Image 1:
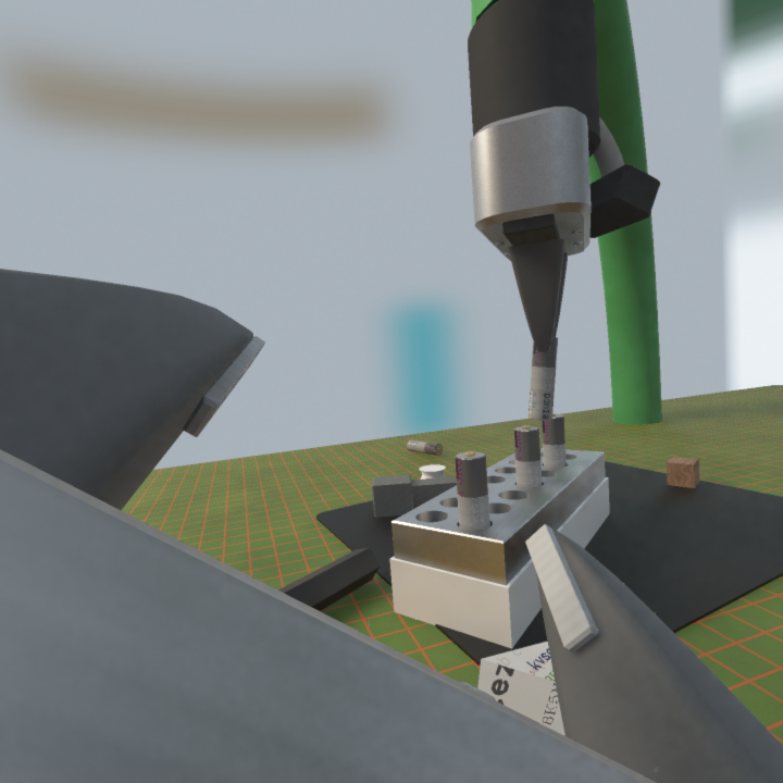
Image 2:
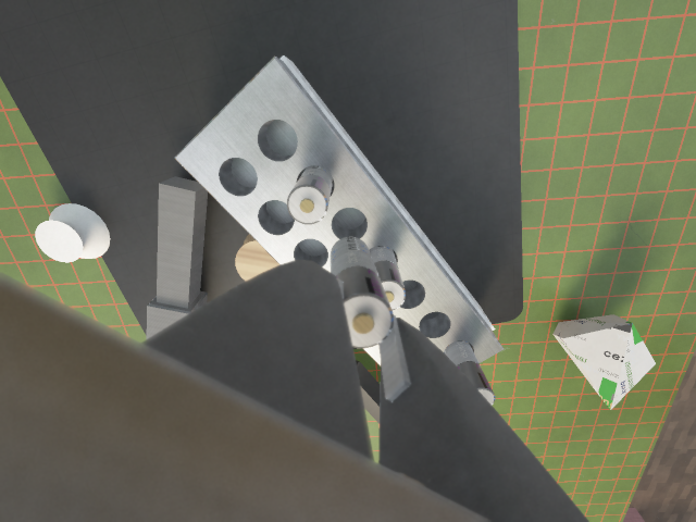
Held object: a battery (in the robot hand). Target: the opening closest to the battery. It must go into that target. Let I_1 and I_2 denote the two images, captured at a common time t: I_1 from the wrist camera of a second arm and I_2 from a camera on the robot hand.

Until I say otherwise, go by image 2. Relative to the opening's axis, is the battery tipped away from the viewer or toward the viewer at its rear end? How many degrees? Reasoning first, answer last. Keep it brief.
If it were straight, the battery would be seen about 23° from end-on
It's seen about 18° from end-on
Its rear end leans 23 - 18 = 5° toward the viewer, so its tip points away from the viewer
Final answer: 5° toward
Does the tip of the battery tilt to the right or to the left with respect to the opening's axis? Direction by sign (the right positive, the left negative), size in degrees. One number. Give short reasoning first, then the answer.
Tip at [349, 255]
50 mm back along its center line: [362, 322]
If it were straight, that would be at [350, 341]
The difference has a component of 12.0 px to the right
At about 4.37 px/mm, that's 12.0 / 4.37 = 2.7 mm
Its rear end leans asin(2.7 / 50) = 3° that way, so its tip points to the left
Final answer: -3
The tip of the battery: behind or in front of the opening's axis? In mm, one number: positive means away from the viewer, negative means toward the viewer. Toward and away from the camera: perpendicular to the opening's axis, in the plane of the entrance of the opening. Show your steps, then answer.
Image 2: tip at [349, 255], opening at [349, 225]
Image 1: tip at [540, 418], opening at [542, 473]
Let g be the gap along the axis, d the offset away from image 2's camera, and s the offset to the right in image 2
s ≈ 0.0 mm
In image 2 it looks 10.9 mm out along the axis: 0.32 g + 0.95 d = 10.9
In image 1 it looks 33.4 mm out along the axis: 0.96 g - 0.14 d - 0.22 s = 33.4
Solving: g = 34.8 mm, d = -0.2 mm
Final answer: -0.2
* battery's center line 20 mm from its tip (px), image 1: [542, 386]
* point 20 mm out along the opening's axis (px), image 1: [541, 441]
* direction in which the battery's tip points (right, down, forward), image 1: [-0.03, 0.99, 0.11]
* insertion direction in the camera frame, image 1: [0.08, 0.99, 0.08]
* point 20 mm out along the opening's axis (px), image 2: [349, 241]
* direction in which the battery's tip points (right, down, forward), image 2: [-0.05, -0.32, 0.95]
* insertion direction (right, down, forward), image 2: [0.00, -0.41, 0.91]
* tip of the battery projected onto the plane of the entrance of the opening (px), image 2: [349, 225]
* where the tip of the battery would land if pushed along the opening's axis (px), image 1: [543, 473]
